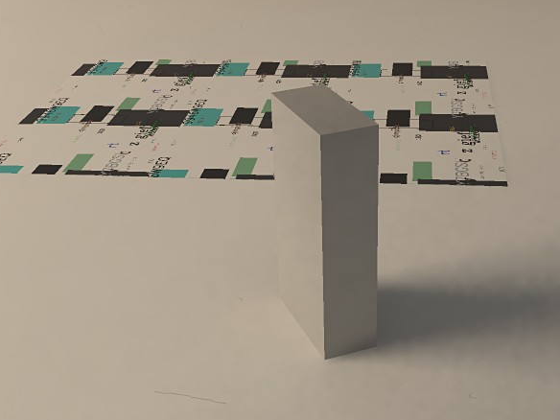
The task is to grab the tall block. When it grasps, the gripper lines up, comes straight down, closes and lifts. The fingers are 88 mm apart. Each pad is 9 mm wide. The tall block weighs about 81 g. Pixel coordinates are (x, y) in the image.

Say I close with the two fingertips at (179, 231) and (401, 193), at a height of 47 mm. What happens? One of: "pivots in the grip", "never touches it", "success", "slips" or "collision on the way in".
success
